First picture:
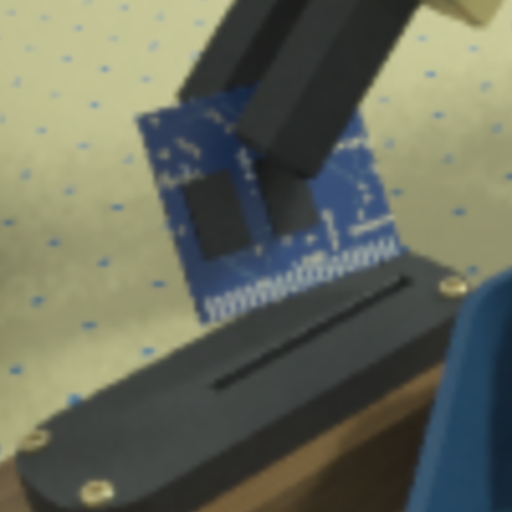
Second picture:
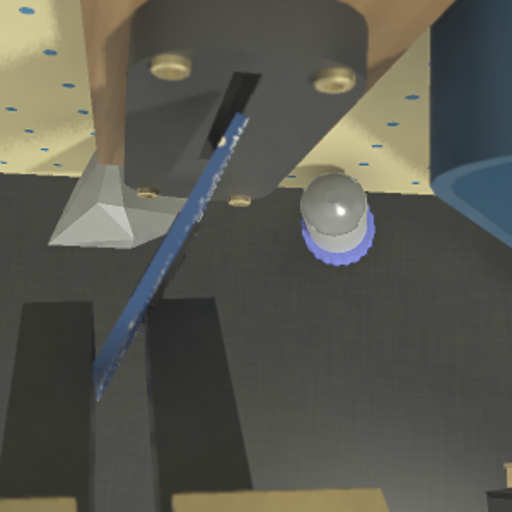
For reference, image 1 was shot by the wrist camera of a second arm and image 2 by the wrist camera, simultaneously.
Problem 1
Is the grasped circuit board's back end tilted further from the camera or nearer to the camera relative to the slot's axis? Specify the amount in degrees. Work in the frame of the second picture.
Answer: nearer, 11°

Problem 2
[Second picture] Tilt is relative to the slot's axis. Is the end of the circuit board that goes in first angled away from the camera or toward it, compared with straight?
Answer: away

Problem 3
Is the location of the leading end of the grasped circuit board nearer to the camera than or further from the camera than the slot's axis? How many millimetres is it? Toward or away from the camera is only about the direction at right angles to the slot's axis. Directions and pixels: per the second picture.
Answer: nearer, 0.4 mm

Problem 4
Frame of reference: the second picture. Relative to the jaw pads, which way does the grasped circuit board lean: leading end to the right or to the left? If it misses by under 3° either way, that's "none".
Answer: right

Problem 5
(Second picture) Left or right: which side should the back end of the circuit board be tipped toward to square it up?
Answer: Right
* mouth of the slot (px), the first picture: x=315, y=330
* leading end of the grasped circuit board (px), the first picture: x=306, y=289
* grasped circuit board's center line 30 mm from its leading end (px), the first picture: x=254, y=121
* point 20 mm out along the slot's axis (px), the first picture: x=296, y=230
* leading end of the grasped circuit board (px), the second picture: x=216, y=174
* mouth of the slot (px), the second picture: x=224, y=125
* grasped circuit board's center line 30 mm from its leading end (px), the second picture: x=117, y=348
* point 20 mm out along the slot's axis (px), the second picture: x=216, y=254
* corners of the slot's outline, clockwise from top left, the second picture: x=234, y=72, x=262, y=74, x=217, y=161, x=198, y=160
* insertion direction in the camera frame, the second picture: [0.08, -0.98, 0.19]
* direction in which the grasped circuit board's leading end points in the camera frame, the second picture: [0.49, -0.82, 0.30]
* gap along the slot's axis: 7.9 mm
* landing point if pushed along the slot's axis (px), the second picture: x=219, y=124
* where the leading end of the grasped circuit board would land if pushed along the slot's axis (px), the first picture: x=313, y=328

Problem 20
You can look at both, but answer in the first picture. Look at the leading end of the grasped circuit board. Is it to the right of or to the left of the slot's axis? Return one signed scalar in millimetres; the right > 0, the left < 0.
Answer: -0.2

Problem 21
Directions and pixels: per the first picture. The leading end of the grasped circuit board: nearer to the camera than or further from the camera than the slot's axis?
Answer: further
